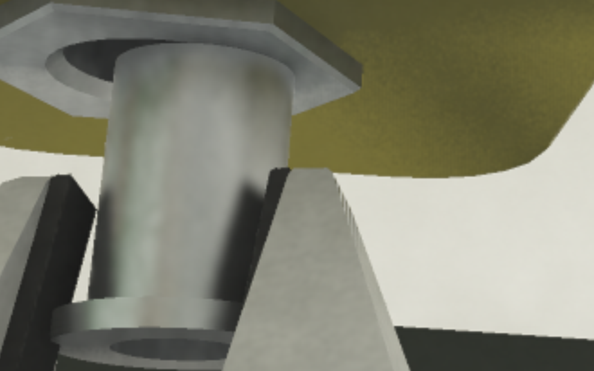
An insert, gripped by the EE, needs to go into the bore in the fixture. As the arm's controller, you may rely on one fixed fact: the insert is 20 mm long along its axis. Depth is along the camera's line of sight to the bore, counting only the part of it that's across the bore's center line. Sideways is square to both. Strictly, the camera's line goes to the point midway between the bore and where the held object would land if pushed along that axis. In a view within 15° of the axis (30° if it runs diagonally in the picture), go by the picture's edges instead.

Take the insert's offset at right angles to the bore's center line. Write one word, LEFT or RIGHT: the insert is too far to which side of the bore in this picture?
RIGHT

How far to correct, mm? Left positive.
2.9 mm

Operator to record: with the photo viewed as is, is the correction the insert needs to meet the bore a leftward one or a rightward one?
Leftward

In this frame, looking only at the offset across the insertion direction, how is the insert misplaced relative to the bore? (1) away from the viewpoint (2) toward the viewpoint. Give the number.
2

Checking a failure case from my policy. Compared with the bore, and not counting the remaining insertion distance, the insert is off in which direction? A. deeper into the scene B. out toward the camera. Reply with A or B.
B

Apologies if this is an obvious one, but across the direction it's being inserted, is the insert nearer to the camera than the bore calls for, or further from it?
nearer
